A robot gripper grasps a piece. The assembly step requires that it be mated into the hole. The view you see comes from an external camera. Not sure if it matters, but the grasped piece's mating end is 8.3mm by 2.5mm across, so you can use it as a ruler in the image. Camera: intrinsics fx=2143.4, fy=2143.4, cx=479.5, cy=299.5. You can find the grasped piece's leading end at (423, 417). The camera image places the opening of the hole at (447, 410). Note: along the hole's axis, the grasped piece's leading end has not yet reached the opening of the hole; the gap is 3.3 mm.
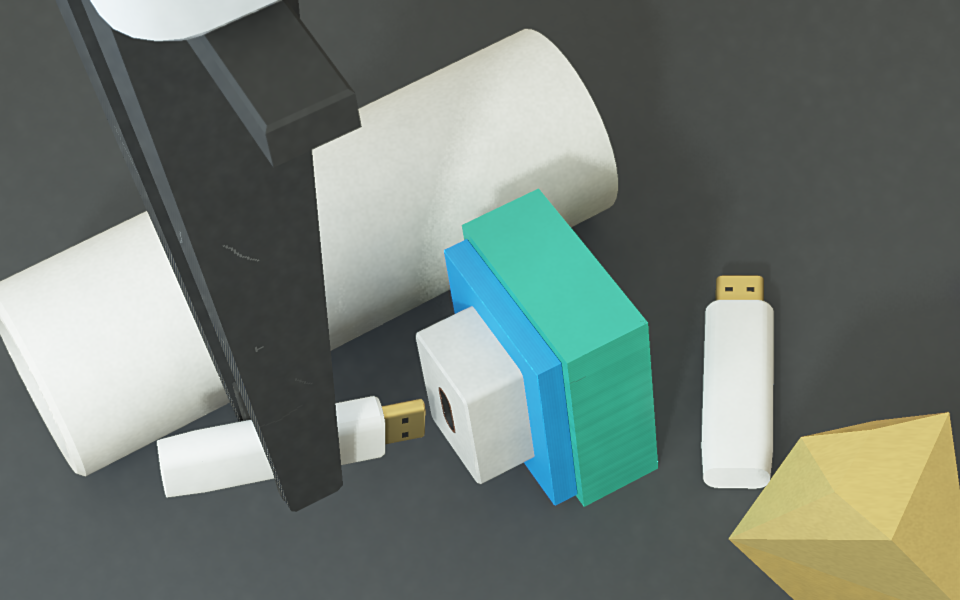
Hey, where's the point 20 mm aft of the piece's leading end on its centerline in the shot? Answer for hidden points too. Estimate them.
(300, 441)

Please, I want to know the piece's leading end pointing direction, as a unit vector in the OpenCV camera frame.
[0.96, -0.18, 0.21]

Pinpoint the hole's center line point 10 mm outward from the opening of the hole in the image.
(391, 438)

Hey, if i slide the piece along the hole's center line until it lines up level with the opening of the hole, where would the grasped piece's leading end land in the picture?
(441, 408)

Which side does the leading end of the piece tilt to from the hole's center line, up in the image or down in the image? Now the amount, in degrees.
15° down

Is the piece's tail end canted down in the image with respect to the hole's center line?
no

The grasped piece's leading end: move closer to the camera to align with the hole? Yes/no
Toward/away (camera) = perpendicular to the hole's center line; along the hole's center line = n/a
yes

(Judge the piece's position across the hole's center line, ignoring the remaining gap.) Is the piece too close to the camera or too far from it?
Too far

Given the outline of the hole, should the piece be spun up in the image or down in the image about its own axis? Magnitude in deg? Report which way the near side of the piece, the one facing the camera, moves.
2° up
